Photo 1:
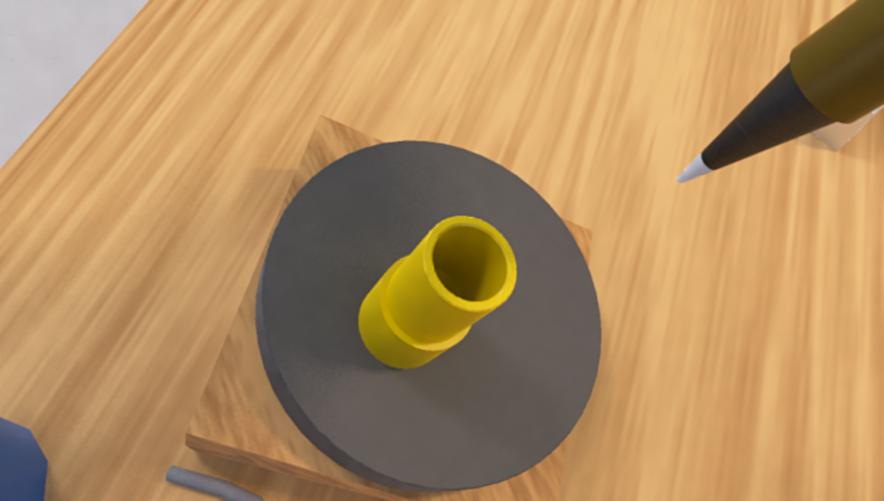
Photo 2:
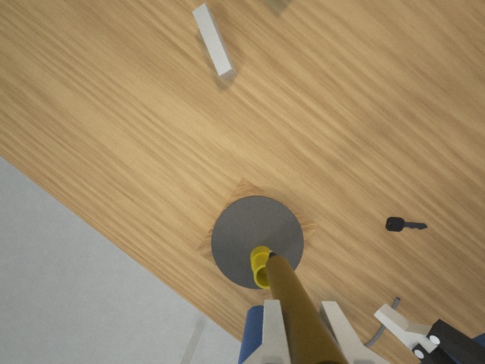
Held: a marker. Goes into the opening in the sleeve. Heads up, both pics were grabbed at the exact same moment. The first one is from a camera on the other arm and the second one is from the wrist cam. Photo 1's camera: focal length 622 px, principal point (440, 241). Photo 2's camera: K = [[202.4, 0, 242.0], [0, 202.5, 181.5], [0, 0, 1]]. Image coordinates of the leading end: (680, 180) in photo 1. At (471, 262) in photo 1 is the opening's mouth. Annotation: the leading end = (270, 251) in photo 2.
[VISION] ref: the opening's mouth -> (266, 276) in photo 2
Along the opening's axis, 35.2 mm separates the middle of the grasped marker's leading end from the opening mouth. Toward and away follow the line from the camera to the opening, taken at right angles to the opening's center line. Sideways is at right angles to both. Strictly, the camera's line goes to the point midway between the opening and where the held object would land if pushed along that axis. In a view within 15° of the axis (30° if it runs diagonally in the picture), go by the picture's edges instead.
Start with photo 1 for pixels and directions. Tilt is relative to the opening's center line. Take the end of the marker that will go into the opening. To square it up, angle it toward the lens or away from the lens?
Away from the lens
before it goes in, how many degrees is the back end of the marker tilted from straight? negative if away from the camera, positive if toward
-2°
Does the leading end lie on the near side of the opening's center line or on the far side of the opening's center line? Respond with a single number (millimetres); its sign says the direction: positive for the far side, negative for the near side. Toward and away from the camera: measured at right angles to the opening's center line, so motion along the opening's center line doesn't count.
36
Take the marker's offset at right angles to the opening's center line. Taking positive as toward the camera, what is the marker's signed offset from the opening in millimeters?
-36 mm
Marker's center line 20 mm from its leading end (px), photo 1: (750, 133)
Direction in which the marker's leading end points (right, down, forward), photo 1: [-0.39, 0.39, 0.83]
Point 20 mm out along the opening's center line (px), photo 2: (268, 286)
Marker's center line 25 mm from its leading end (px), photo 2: (274, 261)
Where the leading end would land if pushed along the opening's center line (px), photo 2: (266, 239)
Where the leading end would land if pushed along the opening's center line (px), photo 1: (592, 240)
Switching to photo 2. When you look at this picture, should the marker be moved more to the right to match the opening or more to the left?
left
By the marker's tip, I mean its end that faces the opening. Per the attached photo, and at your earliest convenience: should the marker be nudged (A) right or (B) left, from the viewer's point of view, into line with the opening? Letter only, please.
B
